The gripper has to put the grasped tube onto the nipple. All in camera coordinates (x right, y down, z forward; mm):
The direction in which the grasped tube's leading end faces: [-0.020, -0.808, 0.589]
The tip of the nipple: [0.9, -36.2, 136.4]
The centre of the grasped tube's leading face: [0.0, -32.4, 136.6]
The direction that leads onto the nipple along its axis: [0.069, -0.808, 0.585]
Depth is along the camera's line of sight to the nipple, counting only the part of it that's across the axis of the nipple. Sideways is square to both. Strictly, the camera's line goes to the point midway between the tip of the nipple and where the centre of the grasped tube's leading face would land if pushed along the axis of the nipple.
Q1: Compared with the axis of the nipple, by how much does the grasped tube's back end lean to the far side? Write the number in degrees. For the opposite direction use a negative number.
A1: -1

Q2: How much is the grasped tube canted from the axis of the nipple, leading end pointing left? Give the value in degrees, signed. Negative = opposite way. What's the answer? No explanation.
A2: +5

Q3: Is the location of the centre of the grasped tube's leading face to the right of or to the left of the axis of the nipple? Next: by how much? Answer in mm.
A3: left, 0.6 mm

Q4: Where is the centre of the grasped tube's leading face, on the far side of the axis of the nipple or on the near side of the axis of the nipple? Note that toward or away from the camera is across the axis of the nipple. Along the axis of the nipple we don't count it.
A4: far side
